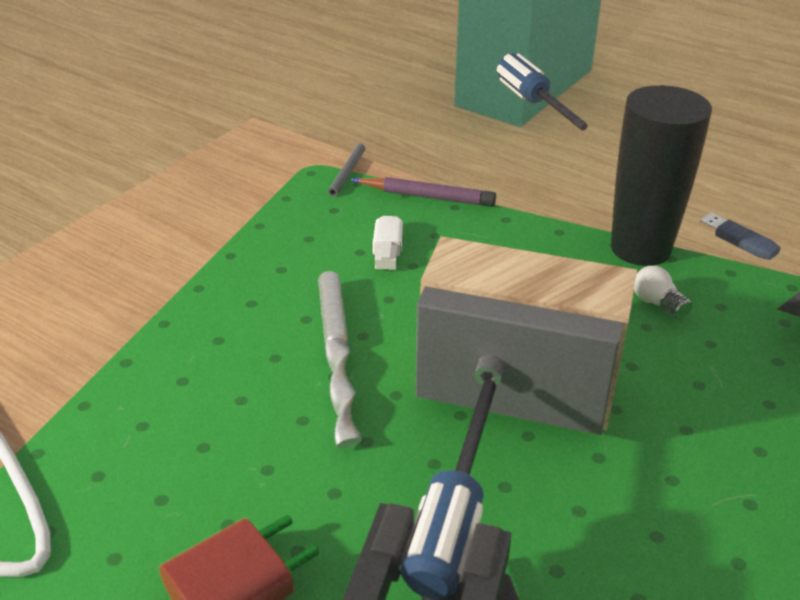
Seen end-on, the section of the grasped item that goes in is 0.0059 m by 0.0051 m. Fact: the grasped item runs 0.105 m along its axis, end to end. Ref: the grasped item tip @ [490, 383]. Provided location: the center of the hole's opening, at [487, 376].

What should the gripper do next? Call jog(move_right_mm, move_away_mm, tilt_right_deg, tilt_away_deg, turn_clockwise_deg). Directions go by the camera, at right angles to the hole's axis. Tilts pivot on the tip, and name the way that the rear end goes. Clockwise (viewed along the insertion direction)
jog(-1.9, 0.1, 0, 0, 1)

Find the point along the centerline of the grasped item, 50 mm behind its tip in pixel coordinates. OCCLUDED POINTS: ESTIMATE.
[463, 469]

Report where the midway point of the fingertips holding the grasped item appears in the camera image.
[444, 529]

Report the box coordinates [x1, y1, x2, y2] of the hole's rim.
[480, 371, 494, 382]

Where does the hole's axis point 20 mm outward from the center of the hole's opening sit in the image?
[477, 408]

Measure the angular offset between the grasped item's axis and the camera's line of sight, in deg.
44°

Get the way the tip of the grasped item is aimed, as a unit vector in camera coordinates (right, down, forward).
[0.28, -0.60, 0.75]

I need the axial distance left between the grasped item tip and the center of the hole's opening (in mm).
3.6 mm

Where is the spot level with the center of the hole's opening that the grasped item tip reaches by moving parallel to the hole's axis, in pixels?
[491, 378]
